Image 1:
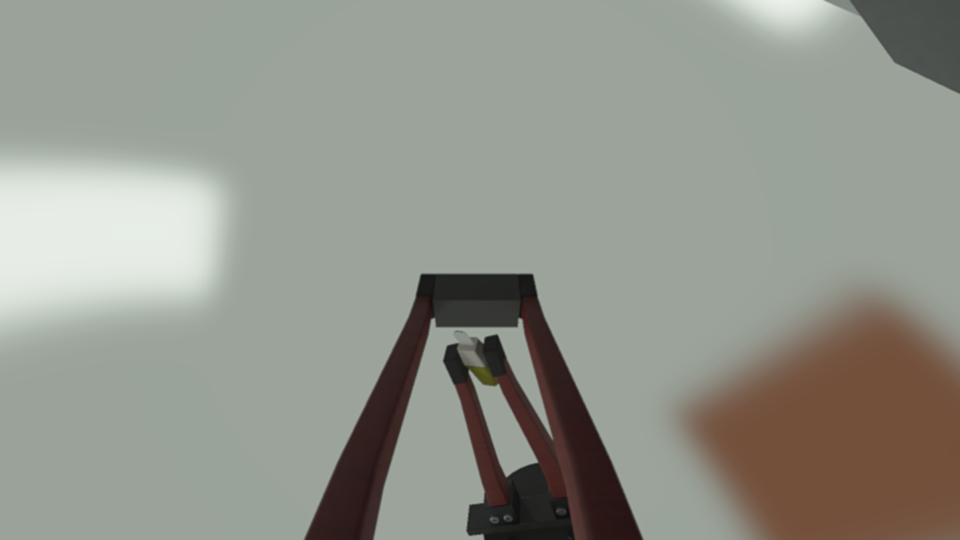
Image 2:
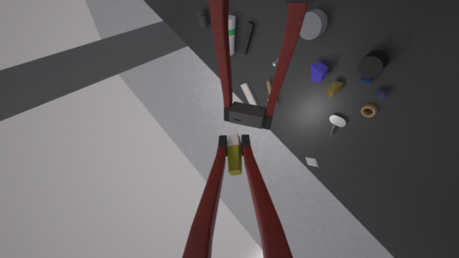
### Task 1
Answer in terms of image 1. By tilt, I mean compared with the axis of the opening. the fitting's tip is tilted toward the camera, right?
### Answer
yes

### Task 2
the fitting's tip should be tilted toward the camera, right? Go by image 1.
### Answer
no

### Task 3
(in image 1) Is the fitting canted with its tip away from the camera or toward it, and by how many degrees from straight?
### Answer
Tip toward the camera, 5°

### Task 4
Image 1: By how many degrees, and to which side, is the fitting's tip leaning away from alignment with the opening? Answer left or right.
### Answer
20 degrees, left

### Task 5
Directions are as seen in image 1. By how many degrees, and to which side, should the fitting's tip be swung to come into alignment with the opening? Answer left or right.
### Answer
20 degrees, right
